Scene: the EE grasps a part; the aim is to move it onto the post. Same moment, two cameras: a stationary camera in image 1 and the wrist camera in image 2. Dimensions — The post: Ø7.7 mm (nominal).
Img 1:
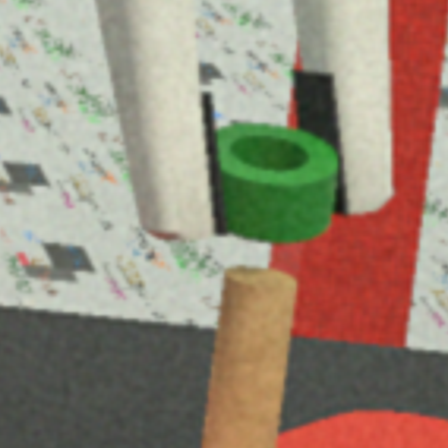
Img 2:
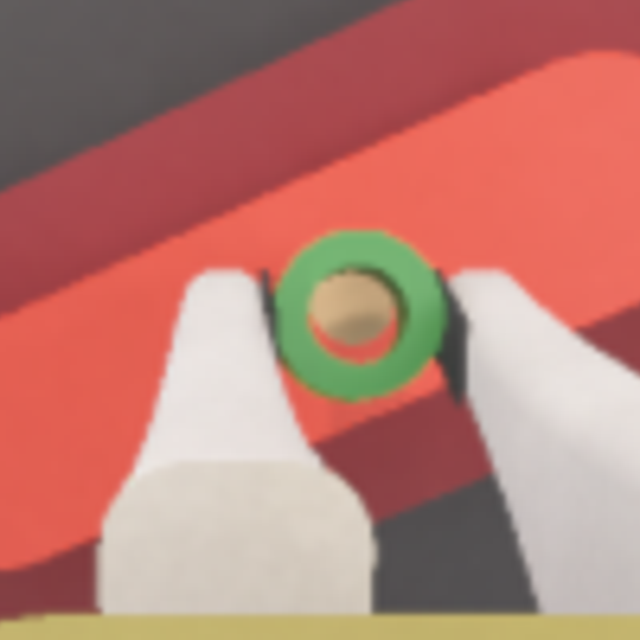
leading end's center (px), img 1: (262, 212)
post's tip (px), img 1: (260, 276)
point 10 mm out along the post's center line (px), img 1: (271, 187)
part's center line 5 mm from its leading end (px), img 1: (267, 172)
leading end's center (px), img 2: (350, 320)
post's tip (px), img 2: (353, 302)
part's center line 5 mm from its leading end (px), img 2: (356, 316)
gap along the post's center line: 7 mm
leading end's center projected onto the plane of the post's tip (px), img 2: (353, 312)
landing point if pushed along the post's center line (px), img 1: (255, 274)
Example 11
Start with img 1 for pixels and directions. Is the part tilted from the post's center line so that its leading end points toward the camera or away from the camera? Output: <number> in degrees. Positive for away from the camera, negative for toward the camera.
+13
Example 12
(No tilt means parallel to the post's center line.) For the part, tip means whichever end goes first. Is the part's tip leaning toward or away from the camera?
It's leaning away from the camera.
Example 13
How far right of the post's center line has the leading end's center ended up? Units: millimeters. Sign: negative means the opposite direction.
-1
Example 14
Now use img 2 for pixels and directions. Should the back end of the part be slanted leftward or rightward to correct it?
It should be slanted leftward.
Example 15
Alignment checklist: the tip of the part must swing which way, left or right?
right
